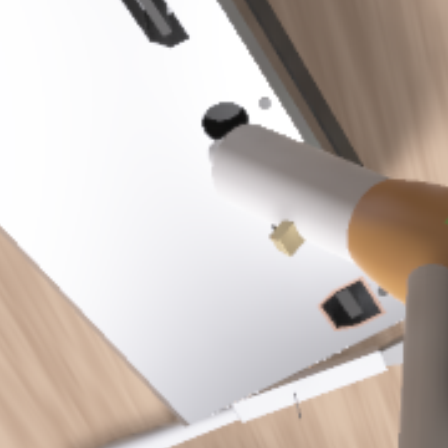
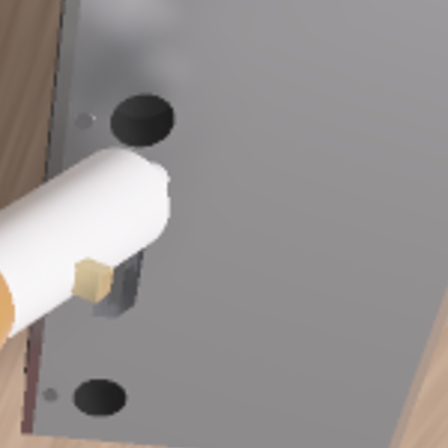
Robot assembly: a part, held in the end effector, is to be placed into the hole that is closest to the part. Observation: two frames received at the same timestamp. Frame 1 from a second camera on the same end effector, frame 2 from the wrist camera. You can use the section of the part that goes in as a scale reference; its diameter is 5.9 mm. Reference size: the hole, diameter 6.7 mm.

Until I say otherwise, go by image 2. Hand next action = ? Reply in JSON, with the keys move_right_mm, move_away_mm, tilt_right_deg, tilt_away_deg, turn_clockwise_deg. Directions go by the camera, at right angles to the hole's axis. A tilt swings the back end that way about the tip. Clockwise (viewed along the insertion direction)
{"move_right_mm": -1.5, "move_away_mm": -1.8, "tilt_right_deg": 32, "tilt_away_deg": 9, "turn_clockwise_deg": 0}
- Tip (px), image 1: (217, 151)
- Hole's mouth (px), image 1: (226, 122)
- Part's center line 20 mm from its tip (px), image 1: (317, 196)
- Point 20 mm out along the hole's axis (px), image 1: (246, 205)
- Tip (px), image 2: (154, 177)
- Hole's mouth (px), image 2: (142, 121)
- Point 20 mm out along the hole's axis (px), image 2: (137, 227)
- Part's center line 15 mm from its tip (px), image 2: (69, 232)
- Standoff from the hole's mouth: 8.4 mm
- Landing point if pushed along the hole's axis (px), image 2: (156, 135)
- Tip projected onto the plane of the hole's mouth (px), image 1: (209, 118)

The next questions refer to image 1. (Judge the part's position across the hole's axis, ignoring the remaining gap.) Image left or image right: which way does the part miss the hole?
Image left

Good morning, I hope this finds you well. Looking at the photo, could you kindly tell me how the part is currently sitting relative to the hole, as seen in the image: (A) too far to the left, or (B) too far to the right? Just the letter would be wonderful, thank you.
A
